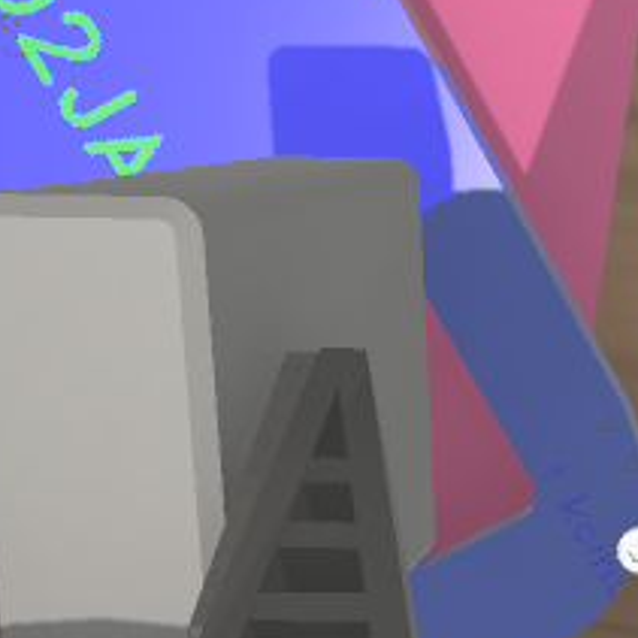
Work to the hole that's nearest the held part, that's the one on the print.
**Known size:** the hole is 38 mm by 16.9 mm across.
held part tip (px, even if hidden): x=348, y=360
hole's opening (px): x=376, y=378
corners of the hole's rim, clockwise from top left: x=197, y=245, x=349, y=163, x=546, y=506, x=401, y=579
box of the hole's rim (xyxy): [197, 163, 546, 579]
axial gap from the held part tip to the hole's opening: 14.3 mm
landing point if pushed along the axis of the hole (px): x=384, y=334
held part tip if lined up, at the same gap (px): x=339, y=408
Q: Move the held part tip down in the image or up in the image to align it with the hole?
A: down
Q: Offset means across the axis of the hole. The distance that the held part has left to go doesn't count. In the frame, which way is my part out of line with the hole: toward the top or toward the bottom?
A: top
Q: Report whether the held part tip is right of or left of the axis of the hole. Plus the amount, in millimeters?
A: right, 1.1 mm
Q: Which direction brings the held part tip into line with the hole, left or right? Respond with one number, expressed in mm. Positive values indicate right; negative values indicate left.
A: -1.1
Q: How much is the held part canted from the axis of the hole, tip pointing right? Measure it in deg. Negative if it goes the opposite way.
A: 1
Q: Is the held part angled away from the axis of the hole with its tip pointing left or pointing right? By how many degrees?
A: right, 1 degree
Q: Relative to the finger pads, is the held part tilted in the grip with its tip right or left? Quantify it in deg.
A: right, 2 degrees
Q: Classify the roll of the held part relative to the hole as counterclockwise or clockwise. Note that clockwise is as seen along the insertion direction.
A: clockwise
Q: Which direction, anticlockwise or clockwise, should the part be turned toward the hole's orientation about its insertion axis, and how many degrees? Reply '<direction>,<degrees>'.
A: anticlockwise,28
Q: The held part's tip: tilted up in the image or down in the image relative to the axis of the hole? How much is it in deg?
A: down, 1 degree
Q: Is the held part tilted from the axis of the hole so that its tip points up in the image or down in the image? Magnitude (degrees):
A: down, 1 degree
